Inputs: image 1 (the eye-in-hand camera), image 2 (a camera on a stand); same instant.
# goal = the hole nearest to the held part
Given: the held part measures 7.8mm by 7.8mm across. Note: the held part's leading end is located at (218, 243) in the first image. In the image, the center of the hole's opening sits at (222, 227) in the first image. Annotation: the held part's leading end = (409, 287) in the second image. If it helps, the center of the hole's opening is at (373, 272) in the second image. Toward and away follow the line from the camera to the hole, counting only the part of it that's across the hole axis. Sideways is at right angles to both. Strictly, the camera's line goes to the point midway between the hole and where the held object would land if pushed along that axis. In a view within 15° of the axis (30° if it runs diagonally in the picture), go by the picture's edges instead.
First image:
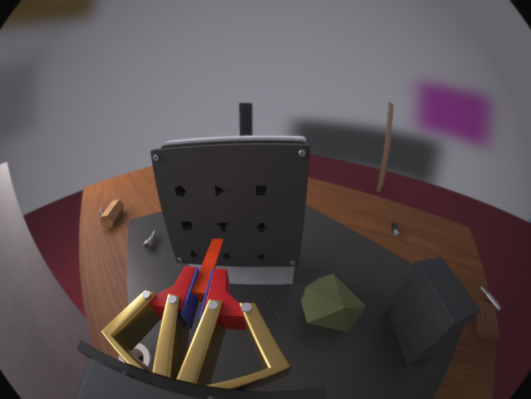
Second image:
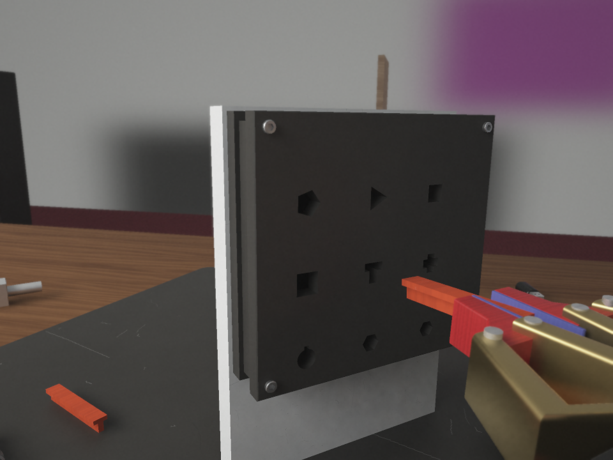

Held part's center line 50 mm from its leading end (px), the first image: (200, 296)
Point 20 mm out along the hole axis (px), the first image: (217, 241)
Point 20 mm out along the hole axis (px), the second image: (404, 286)
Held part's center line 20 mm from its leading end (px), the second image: (448, 301)
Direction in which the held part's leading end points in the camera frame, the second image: [-0.49, -0.14, 0.86]
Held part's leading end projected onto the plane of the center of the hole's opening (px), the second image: (375, 272)
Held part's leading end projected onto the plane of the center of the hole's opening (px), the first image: (223, 226)
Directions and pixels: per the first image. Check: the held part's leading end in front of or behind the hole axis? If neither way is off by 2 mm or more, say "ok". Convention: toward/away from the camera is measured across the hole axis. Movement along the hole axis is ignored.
ok
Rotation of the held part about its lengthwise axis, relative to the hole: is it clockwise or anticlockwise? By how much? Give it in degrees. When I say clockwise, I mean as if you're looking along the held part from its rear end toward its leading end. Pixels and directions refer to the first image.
0°
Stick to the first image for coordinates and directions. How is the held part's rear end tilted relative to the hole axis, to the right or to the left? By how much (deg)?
Left, 1°
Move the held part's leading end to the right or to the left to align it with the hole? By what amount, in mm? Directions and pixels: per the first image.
Left, 0.8 mm
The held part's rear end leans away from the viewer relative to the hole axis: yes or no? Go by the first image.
No
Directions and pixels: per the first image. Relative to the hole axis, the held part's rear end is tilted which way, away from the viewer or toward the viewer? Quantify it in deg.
Toward, 3°
